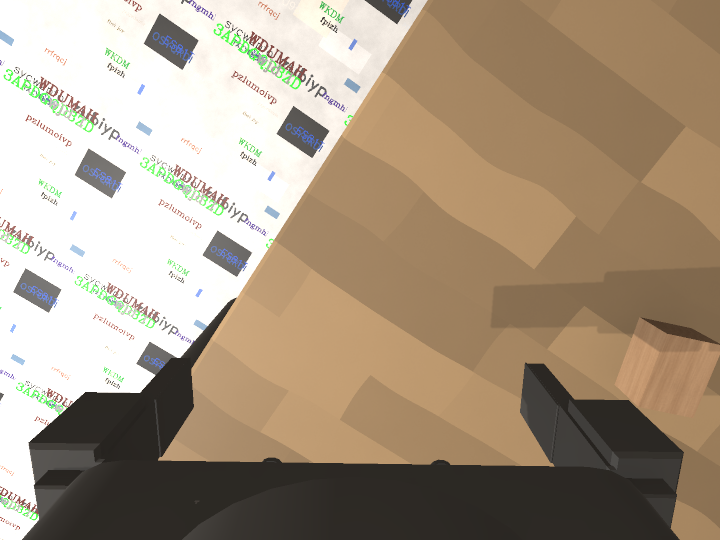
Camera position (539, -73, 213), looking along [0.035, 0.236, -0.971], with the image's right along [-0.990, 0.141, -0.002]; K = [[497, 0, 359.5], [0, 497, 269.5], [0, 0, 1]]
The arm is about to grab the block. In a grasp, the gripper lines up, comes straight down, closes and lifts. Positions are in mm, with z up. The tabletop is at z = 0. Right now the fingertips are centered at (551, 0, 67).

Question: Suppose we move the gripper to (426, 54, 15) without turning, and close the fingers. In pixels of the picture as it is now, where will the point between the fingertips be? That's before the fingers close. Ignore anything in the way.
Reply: (655, 403)

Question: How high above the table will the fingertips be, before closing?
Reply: 15 mm

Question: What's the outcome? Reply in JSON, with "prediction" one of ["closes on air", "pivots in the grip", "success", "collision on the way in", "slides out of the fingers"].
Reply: {"prediction": "success"}

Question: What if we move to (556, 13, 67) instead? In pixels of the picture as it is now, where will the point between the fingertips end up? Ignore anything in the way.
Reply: (345, 422)

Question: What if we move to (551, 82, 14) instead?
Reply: (383, 491)

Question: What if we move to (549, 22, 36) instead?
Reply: (369, 398)

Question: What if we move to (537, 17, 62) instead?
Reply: (405, 417)

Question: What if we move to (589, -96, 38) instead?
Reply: (203, 99)

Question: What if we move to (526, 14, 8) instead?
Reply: (418, 344)
